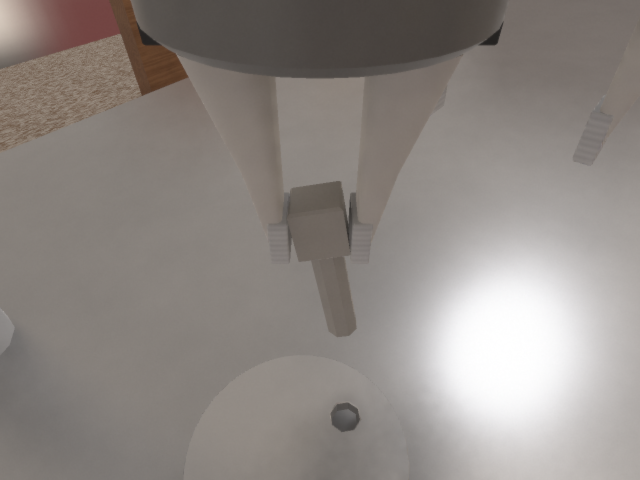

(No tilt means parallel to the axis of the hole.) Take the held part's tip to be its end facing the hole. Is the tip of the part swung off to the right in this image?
Yes.
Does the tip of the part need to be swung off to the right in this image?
No.
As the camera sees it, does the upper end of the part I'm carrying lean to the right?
No
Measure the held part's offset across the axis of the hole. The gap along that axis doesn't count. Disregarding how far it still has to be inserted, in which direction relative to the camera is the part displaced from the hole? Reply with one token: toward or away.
away
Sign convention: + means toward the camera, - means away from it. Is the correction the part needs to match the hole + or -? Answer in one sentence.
The correction is +.
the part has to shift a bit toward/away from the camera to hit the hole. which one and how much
toward, 21.7 mm
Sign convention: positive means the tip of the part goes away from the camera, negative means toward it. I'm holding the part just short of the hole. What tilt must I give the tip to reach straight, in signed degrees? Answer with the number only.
4
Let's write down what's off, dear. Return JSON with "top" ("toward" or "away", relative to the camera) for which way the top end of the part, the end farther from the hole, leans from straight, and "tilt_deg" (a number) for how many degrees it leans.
{"top": "away", "tilt_deg": 4}
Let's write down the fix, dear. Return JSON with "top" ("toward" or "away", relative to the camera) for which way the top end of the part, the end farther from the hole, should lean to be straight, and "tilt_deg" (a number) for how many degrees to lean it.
{"top": "toward", "tilt_deg": 4}
